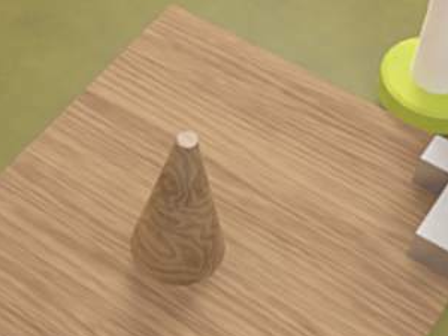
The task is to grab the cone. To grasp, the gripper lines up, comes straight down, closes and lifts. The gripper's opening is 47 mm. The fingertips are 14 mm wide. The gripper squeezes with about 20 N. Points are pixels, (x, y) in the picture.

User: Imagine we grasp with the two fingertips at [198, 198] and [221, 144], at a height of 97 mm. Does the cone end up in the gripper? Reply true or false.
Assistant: false
